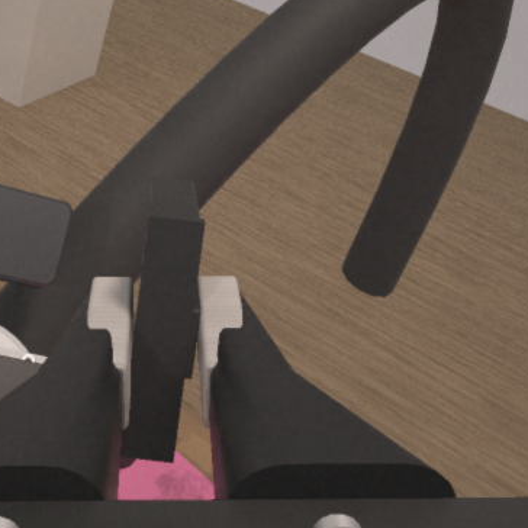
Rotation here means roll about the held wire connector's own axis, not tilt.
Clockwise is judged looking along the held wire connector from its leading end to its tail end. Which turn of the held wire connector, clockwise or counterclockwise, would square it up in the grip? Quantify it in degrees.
Clockwise, 7°
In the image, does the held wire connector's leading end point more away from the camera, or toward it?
Away
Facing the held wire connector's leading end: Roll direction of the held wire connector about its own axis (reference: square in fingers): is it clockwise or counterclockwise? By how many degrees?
Counterclockwise, 7°
